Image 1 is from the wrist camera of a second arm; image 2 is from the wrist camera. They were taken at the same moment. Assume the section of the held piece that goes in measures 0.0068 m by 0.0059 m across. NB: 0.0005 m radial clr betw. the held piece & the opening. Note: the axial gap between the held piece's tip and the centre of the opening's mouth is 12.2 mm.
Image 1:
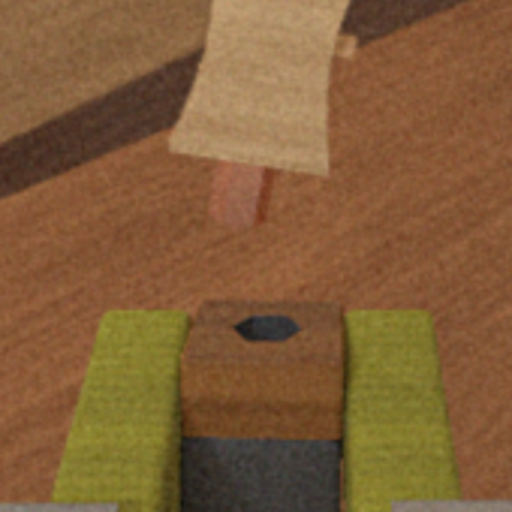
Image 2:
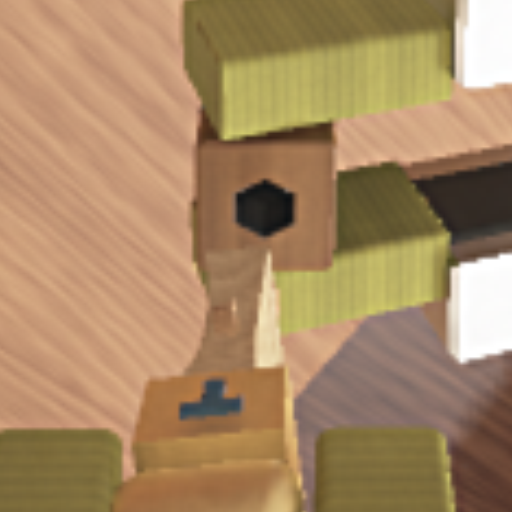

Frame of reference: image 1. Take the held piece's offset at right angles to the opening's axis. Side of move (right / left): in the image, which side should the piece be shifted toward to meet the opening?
Right

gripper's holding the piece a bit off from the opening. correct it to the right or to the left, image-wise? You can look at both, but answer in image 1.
to the right

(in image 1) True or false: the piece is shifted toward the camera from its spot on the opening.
False

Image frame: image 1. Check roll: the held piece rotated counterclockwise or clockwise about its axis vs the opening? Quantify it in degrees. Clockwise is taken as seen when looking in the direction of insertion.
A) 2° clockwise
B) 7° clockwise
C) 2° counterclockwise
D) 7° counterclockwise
D

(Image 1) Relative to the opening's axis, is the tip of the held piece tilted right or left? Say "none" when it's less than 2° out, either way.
Left

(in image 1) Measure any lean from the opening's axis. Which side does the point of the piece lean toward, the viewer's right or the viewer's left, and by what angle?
The viewer's left, 10°
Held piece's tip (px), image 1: (236, 219)
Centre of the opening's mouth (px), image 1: (267, 328)
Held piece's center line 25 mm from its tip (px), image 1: (276, 6)
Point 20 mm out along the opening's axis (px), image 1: (270, 155)
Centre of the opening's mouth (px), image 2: (265, 209)
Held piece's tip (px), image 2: (251, 298)
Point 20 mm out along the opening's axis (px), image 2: (261, 312)
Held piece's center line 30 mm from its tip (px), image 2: (232, 446)
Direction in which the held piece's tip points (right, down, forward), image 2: [-0.02, -0.17, 0.98]
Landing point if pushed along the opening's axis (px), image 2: (254, 236)
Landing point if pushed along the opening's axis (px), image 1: (235, 322)
